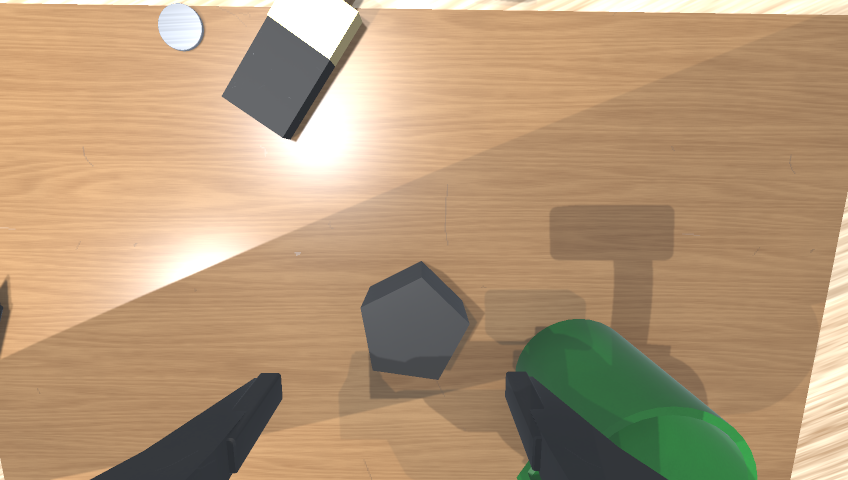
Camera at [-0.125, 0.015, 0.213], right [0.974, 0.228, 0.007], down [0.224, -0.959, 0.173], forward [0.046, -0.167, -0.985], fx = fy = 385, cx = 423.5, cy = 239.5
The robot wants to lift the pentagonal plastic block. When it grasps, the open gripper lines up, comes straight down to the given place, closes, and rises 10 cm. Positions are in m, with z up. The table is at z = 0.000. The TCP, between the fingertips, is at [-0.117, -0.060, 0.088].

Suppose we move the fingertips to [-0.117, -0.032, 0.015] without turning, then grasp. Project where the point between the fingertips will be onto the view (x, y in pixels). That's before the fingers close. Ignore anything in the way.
[416, 262]

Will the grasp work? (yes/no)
no
